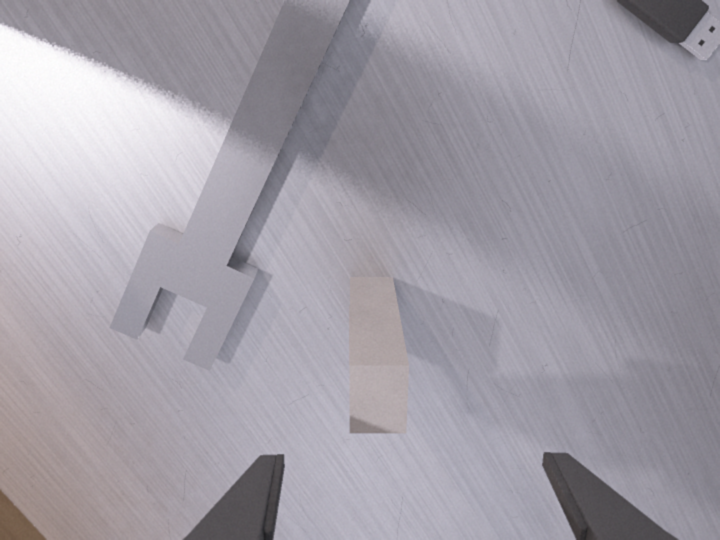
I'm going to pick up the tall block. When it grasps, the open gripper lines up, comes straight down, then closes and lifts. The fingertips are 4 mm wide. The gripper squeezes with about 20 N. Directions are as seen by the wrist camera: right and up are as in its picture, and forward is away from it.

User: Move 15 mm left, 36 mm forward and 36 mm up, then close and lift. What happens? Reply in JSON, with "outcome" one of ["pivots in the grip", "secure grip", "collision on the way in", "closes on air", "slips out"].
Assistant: {"outcome": "closes on air"}

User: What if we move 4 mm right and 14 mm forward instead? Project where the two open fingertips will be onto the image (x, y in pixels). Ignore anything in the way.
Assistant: [305, 444] and [542, 443]

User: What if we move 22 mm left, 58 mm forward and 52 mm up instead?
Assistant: [240, 258] and [430, 258]
